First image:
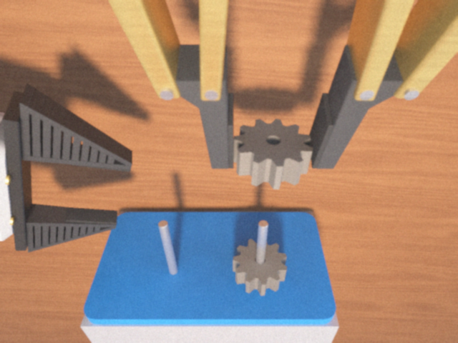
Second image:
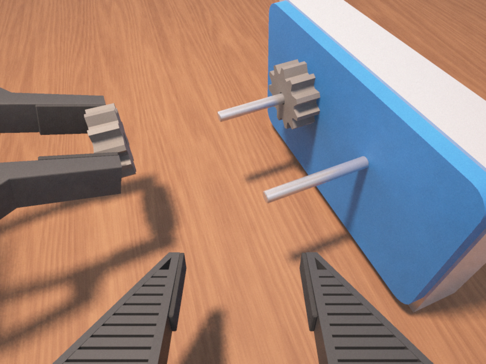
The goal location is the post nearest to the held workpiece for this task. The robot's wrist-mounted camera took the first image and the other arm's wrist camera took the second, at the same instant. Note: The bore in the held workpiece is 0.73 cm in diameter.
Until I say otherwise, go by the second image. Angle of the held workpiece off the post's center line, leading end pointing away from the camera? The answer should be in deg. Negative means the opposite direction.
-1
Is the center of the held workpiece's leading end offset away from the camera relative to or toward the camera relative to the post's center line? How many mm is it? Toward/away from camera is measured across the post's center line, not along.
Toward, 1.7 mm
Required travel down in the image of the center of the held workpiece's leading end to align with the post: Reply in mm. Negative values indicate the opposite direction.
2.6
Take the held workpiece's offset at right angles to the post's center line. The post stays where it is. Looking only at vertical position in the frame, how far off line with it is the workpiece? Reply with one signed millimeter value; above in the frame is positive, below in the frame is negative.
+2.6 mm
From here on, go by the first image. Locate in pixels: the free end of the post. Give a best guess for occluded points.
(263, 223)
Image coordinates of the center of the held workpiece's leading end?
(270, 162)
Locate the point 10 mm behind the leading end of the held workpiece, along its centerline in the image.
(272, 147)
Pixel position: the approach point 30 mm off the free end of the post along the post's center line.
(266, 189)
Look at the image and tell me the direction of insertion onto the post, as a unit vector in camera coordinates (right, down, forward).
[0.00, 0.75, 0.67]
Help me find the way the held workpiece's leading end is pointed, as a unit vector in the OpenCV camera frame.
[-0.03, 0.73, 0.68]
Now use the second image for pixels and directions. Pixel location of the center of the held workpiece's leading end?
(125, 139)
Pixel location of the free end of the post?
(218, 117)
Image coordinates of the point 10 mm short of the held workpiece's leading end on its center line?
(106, 144)
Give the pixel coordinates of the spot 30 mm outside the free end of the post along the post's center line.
(167, 132)
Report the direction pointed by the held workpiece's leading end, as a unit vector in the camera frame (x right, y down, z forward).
[0.94, -0.28, 0.21]
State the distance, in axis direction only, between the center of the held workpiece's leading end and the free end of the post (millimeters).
52.2 mm
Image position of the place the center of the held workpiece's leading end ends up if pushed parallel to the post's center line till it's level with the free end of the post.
(218, 112)
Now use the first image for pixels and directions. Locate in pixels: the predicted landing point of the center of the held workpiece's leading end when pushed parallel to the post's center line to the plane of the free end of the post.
(264, 227)
